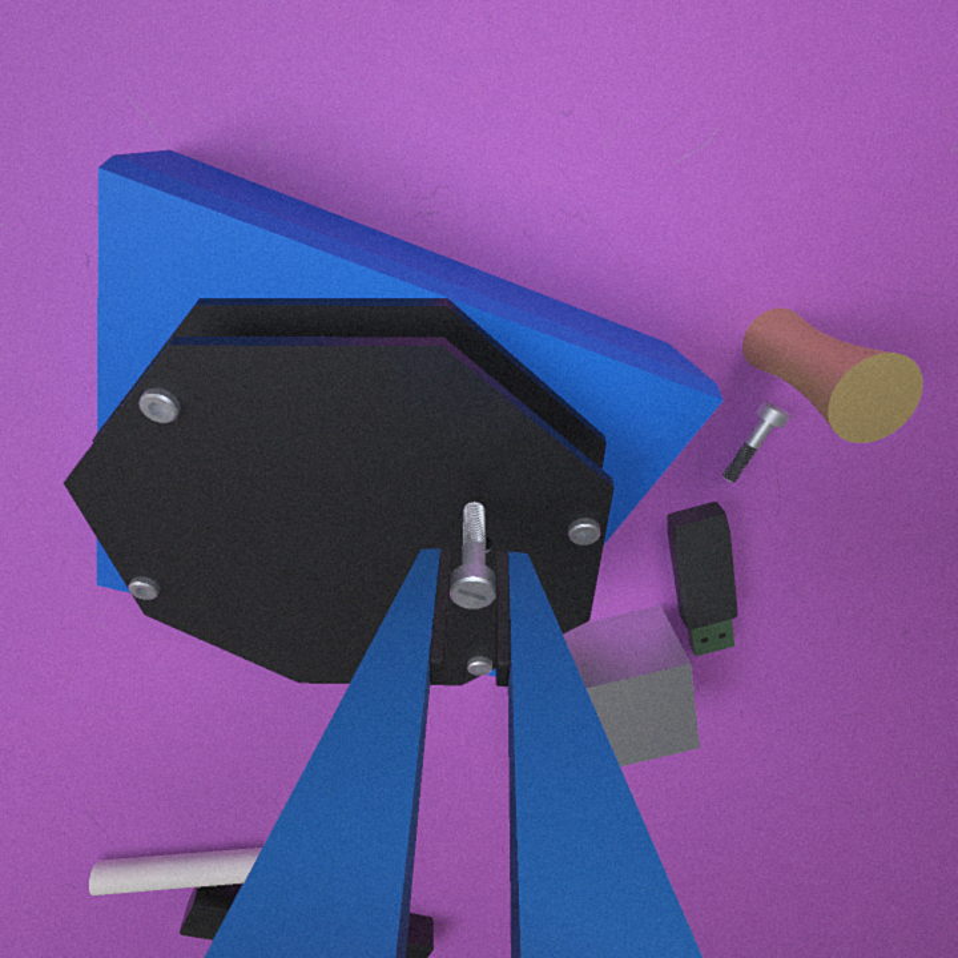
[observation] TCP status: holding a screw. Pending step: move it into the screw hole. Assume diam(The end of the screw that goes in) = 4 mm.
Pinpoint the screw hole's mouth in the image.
(481, 544)
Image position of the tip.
(474, 509)
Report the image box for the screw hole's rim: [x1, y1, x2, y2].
[469, 537, 492, 552]
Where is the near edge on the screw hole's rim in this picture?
(481, 537)
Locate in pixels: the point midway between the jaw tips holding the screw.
(474, 560)
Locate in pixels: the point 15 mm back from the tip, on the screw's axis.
(473, 568)
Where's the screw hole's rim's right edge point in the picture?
(492, 545)
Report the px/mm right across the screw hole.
5.0
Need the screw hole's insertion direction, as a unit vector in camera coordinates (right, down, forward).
[0.02, -0.69, 0.72]
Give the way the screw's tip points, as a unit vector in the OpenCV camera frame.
[0.00, -0.62, 0.78]
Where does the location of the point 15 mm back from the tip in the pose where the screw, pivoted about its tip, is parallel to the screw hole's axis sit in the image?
(471, 573)
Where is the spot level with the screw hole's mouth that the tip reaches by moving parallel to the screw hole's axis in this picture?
(474, 501)
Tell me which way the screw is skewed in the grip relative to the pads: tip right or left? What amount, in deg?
1 degree left
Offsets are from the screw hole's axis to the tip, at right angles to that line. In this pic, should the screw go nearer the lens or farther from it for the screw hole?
Farther
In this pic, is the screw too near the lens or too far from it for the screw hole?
Too near
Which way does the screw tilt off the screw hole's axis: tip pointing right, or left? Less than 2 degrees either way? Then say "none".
none
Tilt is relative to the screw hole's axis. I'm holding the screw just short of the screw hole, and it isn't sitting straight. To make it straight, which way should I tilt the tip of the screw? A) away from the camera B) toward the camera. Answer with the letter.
B
